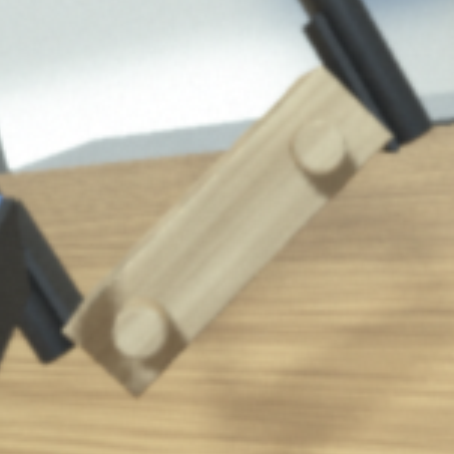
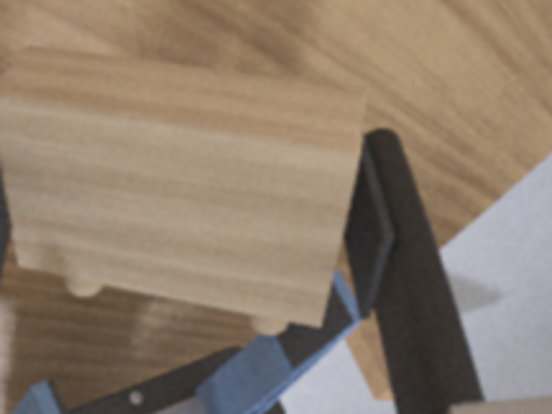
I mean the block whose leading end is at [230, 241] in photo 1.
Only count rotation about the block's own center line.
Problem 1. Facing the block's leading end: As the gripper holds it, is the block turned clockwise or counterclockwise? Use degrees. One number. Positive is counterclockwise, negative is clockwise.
+14
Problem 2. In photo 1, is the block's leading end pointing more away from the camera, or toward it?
toward
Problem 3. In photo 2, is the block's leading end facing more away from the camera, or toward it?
away
